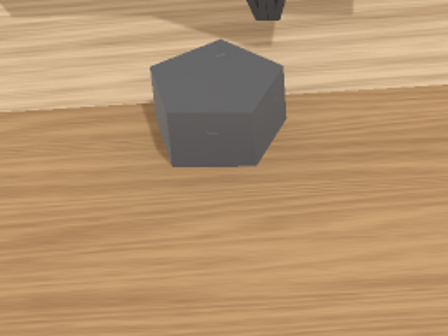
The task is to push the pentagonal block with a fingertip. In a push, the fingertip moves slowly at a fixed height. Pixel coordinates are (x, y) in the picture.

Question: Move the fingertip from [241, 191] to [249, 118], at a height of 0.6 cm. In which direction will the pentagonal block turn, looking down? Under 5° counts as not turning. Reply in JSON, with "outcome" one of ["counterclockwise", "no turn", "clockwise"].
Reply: {"outcome": "counterclockwise"}
